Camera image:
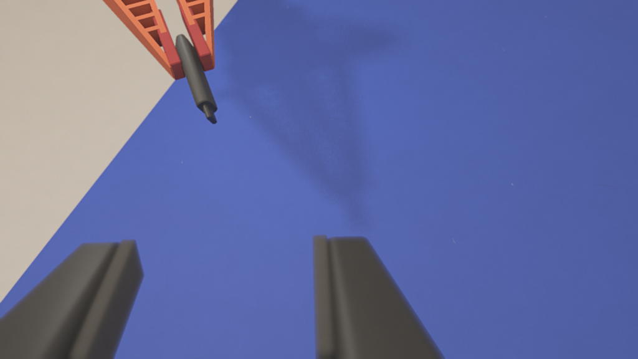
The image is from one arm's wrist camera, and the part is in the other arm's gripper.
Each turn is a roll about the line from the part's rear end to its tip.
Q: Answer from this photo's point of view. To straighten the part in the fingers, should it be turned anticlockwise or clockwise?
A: Clockwise
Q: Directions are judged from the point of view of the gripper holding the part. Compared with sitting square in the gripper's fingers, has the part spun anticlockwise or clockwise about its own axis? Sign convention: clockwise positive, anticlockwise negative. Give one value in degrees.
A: 19
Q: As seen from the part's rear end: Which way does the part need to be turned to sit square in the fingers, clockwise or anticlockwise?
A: Anticlockwise
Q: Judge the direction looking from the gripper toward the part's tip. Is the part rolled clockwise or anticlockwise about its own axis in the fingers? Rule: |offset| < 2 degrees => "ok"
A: Clockwise
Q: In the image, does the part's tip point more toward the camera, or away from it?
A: Toward
